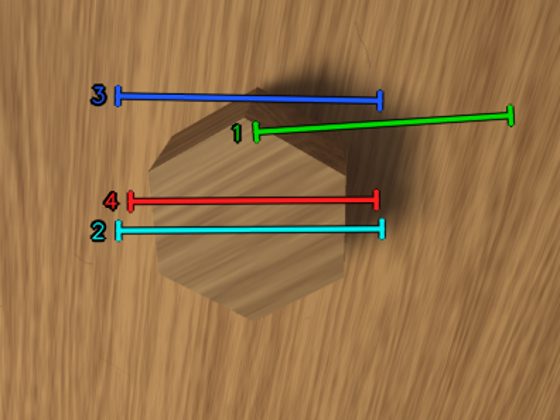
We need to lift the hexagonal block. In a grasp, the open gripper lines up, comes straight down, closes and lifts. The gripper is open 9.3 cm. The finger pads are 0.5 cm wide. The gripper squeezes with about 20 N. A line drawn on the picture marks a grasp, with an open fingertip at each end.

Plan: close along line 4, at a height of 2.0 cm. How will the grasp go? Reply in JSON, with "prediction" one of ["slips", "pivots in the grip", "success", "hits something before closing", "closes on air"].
{"prediction": "success"}
